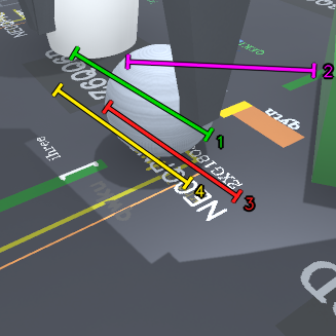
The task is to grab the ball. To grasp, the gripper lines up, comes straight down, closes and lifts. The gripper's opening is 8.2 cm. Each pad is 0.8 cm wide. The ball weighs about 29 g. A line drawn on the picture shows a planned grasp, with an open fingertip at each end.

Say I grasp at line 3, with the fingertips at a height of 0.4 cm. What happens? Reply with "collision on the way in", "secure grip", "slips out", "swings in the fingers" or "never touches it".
secure grip
